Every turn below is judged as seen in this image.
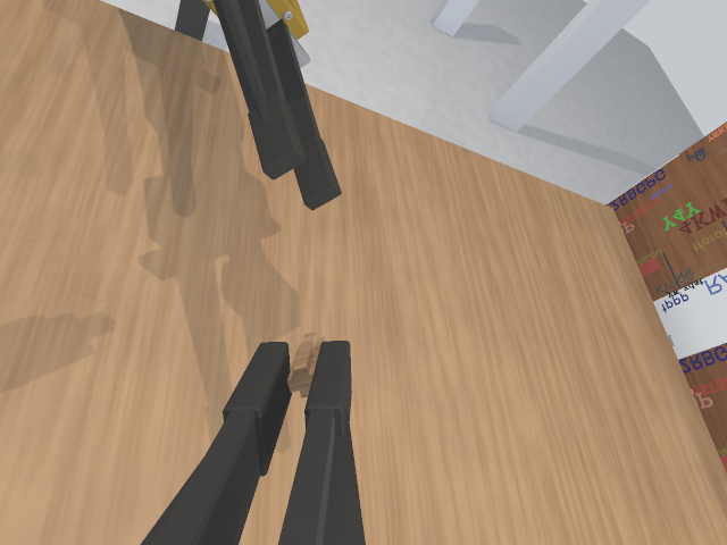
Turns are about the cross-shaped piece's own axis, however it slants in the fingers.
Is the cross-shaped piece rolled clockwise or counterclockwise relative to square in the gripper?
Counterclockwise

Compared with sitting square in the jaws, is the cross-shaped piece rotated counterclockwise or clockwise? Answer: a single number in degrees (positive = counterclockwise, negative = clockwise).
14
